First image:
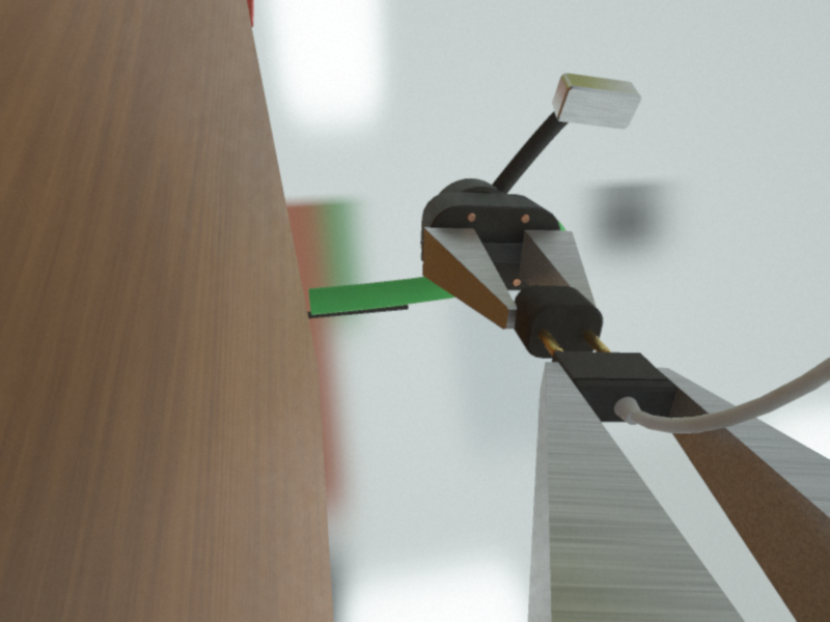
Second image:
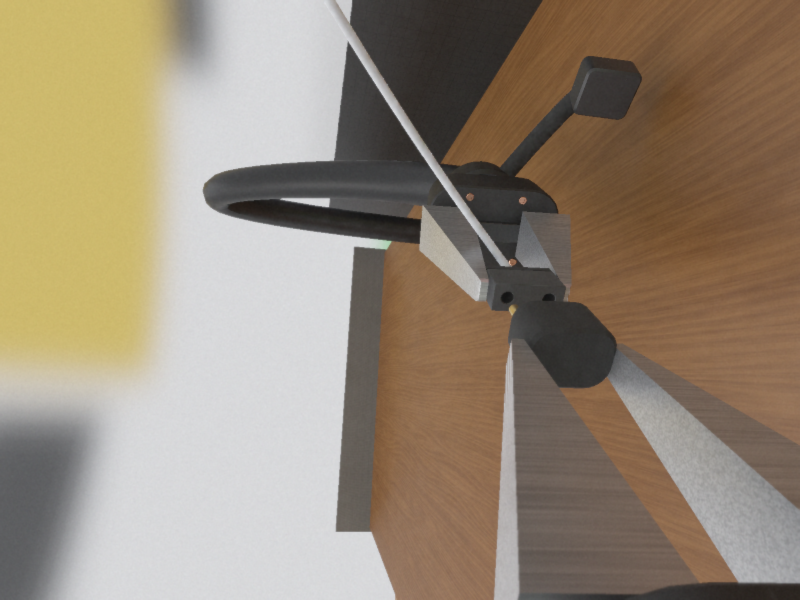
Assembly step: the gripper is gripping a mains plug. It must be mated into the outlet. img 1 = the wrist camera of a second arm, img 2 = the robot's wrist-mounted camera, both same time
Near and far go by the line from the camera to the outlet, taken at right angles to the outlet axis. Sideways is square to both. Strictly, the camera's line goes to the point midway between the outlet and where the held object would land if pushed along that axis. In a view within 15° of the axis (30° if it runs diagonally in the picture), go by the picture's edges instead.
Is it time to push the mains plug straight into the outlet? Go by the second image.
Yes. It's lined up and straight, so push it straight in.

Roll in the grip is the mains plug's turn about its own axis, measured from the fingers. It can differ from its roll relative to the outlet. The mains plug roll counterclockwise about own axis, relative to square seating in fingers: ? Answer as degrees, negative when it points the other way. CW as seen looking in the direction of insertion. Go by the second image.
1

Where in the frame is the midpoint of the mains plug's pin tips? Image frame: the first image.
(582, 353)

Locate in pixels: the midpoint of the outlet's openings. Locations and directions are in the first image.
(593, 368)

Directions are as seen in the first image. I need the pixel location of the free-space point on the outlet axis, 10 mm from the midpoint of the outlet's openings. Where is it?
(582, 354)

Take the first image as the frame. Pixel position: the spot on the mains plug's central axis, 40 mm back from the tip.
(546, 311)

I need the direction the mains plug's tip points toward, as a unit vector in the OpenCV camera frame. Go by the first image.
[0.09, 0.40, -0.91]

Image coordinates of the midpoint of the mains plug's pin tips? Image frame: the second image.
(535, 309)

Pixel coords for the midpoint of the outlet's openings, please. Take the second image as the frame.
(528, 298)

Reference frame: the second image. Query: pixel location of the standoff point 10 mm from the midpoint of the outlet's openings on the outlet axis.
(534, 308)

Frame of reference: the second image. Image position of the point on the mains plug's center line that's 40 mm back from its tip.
(569, 358)

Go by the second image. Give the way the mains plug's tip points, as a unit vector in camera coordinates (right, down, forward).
[-0.04, -0.42, 0.91]

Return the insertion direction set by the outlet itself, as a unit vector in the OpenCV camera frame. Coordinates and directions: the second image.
[-0.03, -0.42, 0.91]

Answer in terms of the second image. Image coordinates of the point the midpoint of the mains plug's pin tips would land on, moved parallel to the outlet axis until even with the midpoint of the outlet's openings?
(528, 298)

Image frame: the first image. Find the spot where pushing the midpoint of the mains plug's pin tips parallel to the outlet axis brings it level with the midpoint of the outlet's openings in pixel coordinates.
(593, 368)
